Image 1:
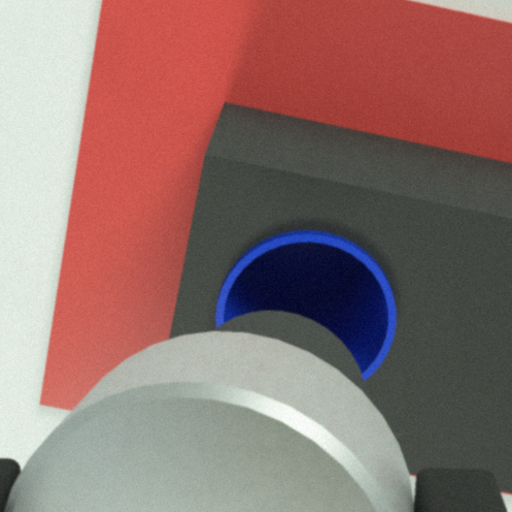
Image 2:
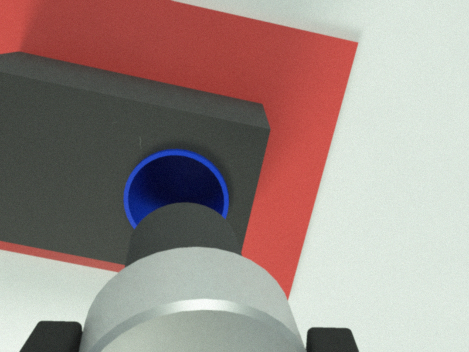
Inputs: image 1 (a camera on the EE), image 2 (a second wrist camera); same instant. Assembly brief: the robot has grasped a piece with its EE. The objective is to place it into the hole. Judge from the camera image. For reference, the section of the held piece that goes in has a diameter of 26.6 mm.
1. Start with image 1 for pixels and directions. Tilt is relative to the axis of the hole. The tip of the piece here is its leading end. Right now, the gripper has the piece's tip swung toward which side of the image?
Right
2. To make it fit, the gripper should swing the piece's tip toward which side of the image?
Left
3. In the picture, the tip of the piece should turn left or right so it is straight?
left
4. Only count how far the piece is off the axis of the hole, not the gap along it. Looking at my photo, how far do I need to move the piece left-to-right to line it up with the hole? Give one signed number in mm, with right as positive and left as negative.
+5 mm
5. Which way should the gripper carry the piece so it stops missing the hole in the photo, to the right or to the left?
It should carry it to the right.
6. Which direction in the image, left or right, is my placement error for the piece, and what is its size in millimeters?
Left, 5 mm
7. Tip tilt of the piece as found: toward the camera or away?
As found, the tip is tilted 7° away from the camera.
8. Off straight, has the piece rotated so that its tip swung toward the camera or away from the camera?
Away from the camera
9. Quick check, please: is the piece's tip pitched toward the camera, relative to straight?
No
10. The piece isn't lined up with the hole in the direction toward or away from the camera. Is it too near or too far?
Too near
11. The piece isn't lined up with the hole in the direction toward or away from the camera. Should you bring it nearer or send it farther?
Farther
